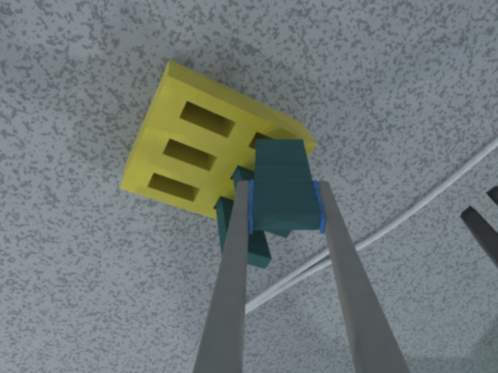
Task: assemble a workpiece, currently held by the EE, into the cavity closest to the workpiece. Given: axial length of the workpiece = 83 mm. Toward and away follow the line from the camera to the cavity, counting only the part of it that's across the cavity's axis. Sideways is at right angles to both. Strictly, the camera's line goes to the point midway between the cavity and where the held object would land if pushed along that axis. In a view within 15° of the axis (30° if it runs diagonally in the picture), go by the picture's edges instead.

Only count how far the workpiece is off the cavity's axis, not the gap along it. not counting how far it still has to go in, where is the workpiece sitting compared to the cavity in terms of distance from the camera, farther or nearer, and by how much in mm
nearer, 3.1 mm
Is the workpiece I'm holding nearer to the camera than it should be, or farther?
It's nearer than it should be.
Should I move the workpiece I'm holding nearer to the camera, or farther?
I should move it farther.
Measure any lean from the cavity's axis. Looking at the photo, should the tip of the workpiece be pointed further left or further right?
It should be pointed further left.
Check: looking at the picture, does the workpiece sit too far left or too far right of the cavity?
Too far right
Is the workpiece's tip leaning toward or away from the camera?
It's leaning away from the camera.
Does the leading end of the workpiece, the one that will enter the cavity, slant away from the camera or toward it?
away
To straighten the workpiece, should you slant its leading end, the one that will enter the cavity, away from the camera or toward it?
toward
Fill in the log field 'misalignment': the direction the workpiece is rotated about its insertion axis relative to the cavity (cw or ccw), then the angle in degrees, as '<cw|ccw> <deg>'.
ccw 29
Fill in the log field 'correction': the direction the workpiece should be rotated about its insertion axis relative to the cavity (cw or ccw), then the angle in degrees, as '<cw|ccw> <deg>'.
cw 29
